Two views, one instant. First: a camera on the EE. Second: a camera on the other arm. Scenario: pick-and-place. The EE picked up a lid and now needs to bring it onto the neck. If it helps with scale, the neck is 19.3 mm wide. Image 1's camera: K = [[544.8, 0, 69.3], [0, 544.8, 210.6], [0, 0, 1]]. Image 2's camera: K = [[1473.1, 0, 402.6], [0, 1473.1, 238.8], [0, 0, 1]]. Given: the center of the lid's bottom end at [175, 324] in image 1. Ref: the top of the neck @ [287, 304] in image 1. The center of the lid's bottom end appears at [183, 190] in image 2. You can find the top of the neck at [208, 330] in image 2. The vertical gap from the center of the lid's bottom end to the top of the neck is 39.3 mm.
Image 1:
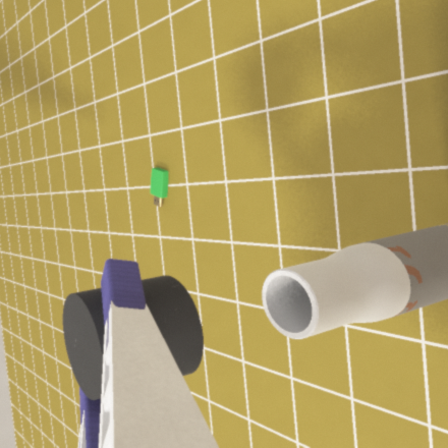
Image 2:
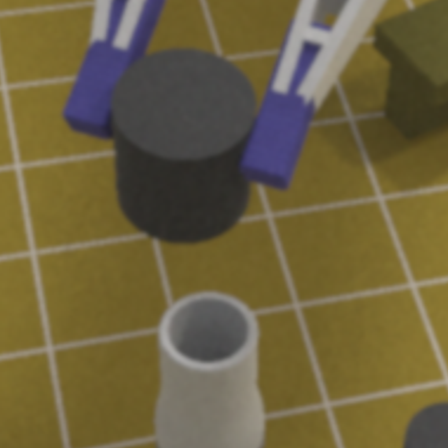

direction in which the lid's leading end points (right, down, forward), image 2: [-0.12, 0.57, 0.82]
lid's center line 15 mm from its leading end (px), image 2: [184, 137]
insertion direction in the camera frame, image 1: [0.89, -0.13, 0.43]
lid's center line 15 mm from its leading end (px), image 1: [118, 337]
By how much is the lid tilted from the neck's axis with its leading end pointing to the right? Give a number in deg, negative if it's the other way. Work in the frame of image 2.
-1
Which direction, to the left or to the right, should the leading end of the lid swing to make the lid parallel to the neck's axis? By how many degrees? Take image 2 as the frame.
right, 1°
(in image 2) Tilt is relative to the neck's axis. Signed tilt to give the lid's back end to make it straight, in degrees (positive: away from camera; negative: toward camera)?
+6°
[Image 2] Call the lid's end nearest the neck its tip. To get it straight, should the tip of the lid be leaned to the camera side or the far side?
Lean it 6° to the camera side.
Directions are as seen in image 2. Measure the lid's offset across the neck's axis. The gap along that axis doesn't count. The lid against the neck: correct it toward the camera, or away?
toward the camera
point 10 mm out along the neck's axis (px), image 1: [260, 311]
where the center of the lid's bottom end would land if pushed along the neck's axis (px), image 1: [293, 292]
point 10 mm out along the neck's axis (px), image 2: [207, 298]
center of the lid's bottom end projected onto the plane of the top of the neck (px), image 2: [188, 324]
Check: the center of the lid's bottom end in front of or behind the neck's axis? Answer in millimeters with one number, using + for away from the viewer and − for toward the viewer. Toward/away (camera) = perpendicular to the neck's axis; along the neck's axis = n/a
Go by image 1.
-3.4
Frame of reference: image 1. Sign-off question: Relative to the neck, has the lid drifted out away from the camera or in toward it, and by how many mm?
In toward the camera, 3.4 mm
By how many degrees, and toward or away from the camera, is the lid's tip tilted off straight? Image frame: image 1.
6 degrees, toward the camera.
